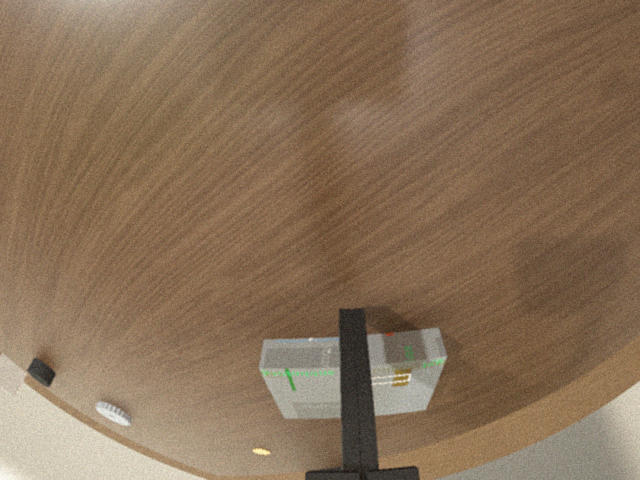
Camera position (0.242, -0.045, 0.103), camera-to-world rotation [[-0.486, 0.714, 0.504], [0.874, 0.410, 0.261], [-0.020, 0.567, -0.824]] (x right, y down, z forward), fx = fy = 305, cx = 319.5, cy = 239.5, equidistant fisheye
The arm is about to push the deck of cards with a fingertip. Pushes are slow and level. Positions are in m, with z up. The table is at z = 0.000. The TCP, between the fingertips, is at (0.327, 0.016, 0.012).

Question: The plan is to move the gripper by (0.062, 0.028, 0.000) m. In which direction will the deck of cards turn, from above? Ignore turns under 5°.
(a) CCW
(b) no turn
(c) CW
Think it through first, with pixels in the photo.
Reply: The push goes from (350, 315) to (333, 386).
In the photo, it goes mostly down.
The center of mass is at (353, 381).
The push's line passes left of the center of mass.
Pushing down, left of the center of mass, turns it counterclockwise.
Answer: a
